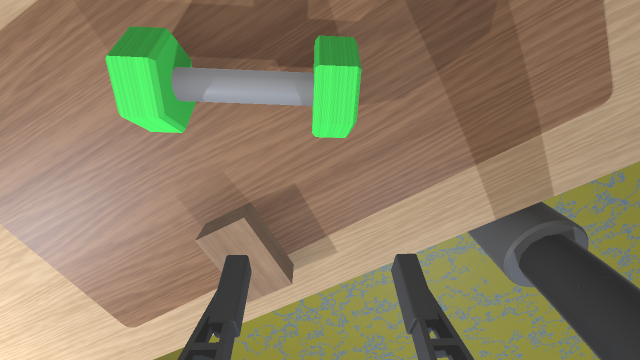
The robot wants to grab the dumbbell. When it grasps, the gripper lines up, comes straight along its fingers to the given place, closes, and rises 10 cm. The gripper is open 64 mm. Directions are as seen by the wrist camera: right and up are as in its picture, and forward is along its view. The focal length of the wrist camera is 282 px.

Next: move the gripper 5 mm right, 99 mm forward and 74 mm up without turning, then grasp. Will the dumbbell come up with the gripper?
No

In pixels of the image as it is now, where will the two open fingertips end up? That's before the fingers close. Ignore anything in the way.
(286, 133) and (366, 134)

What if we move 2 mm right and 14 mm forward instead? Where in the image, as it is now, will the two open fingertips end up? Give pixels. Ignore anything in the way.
(261, 255) and (389, 254)

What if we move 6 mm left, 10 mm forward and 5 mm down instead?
(242, 267) and (374, 266)

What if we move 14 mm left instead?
(218, 263) and (361, 262)

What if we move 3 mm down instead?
(250, 271) and (392, 270)
